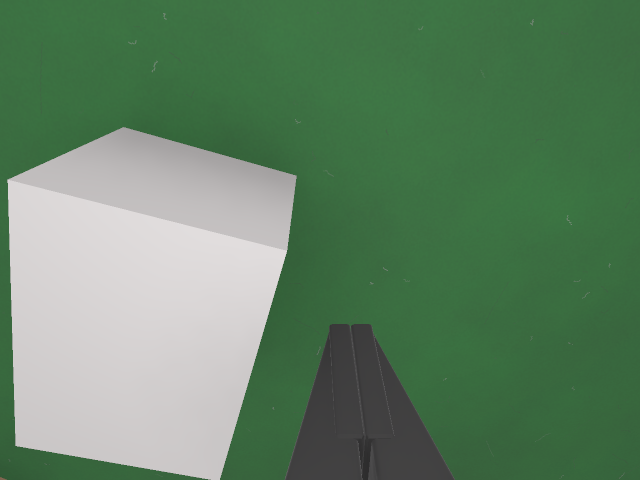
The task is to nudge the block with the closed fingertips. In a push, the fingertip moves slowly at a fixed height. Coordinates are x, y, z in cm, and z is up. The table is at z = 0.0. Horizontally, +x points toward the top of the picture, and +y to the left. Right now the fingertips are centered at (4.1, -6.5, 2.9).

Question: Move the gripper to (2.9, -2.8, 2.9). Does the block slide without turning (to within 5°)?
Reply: No.

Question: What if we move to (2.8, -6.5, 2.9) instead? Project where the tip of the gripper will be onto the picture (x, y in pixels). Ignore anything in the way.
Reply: (347, 385)

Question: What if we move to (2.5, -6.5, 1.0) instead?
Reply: (343, 348)

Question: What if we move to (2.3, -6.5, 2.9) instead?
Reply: (347, 399)
